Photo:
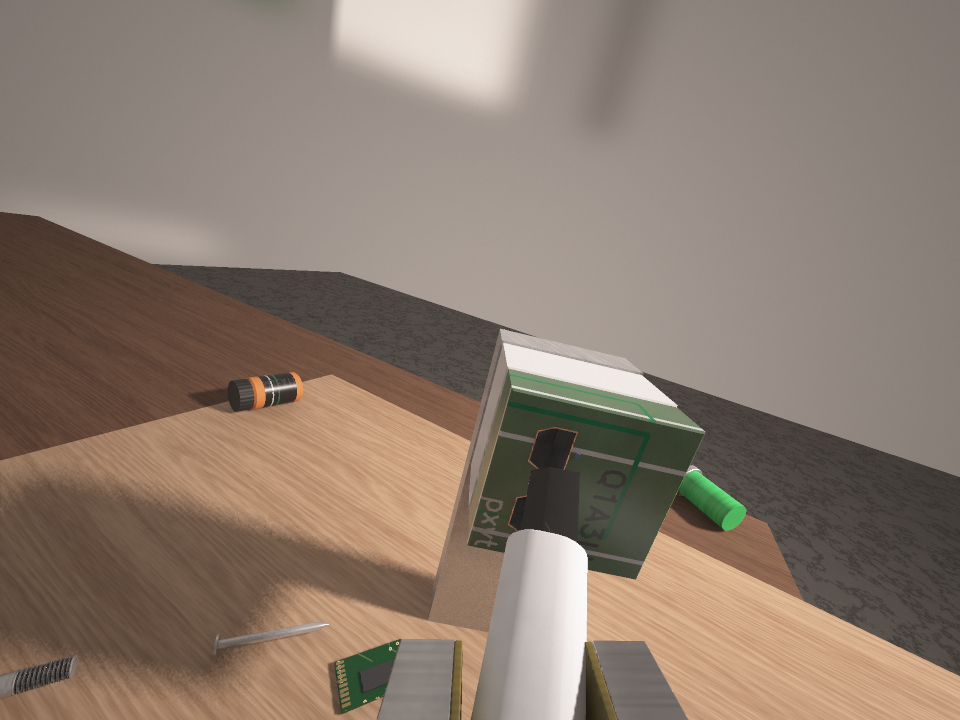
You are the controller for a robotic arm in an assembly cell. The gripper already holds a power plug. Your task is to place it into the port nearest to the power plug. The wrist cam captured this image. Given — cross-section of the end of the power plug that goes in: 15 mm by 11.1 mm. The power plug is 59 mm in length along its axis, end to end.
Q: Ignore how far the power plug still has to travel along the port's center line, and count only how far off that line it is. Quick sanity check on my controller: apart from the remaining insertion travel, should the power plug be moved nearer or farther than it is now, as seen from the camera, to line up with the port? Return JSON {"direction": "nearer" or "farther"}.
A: {"direction": "farther"}

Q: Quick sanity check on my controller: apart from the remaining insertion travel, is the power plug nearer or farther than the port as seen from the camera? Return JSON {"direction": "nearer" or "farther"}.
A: {"direction": "nearer"}

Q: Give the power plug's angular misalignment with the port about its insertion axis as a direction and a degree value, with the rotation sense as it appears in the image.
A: anticlockwise 12.2 deg

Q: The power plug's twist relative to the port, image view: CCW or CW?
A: CCW

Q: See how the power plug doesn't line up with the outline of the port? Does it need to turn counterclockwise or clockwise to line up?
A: clockwise

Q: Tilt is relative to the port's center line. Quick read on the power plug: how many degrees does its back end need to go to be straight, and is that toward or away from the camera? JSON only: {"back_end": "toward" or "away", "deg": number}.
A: {"back_end": "toward", "deg": 10.4}

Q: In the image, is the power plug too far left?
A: Yes

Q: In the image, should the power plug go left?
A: No

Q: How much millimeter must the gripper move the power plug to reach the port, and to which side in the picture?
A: 2.6 mm to the right

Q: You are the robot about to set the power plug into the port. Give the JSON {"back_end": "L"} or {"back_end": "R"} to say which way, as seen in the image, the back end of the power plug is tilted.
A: {"back_end": "L"}

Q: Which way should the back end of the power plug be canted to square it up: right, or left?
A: It should be canted right.

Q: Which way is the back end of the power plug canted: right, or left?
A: It's canted left.
